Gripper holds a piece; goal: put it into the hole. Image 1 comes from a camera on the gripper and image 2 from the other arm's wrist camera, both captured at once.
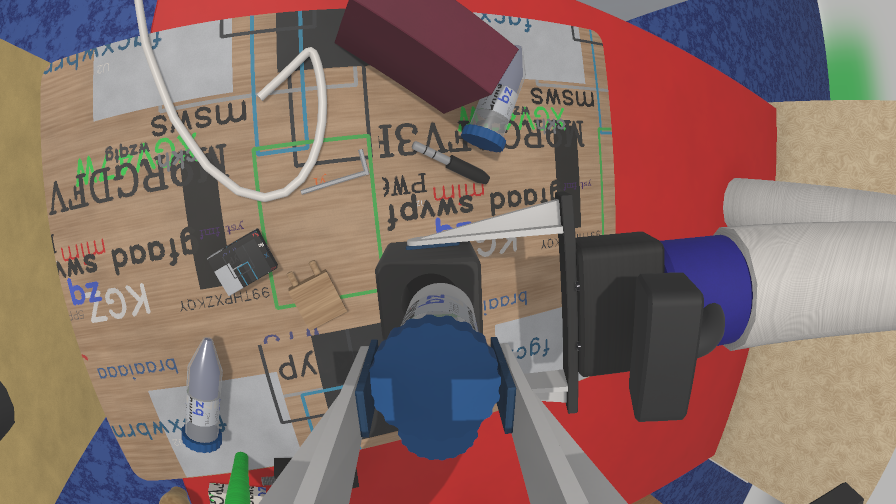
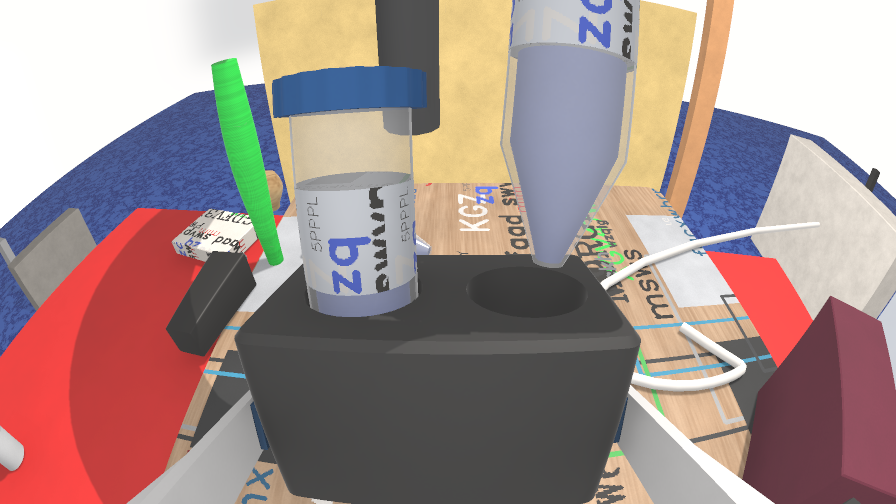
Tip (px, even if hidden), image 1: [442, 301]
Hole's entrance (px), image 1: [431, 302]
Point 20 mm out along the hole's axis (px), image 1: [431, 318]
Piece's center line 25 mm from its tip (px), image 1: [440, 316]
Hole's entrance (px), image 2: [527, 288]
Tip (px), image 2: [547, 262]
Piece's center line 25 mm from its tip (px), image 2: [564, 145]
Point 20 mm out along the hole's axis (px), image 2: [531, 204]
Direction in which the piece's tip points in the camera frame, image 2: [-0.08, 0.95, 0.29]
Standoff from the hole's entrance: 8.3 mm
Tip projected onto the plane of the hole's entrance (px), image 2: [545, 298]
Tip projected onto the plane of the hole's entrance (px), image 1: [441, 295]
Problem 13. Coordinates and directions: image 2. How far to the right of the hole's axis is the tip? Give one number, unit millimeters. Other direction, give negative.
4.3
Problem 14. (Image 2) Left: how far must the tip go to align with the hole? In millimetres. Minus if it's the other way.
4.3
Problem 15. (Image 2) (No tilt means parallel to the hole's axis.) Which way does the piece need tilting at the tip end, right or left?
Right
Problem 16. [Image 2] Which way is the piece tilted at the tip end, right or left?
Left
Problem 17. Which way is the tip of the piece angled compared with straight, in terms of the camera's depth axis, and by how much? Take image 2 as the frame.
Toward the camera, 4°
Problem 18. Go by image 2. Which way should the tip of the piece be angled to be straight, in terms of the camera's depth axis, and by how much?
Away from the camera, 4°
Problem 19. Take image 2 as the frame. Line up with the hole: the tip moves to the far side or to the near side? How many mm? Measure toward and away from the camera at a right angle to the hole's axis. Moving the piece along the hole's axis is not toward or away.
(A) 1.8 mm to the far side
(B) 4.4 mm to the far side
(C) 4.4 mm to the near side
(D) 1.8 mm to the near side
B
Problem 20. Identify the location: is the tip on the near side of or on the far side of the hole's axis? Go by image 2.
Near side
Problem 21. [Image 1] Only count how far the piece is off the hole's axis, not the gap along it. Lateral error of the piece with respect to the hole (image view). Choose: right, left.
Right
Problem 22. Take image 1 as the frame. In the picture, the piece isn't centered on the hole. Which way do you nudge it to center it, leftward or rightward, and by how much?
Leftward, 5.1 mm
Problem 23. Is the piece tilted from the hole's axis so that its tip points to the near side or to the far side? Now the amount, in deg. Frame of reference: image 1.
6° to the far side
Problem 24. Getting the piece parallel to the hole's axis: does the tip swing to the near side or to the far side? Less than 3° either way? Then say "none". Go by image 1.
Near side
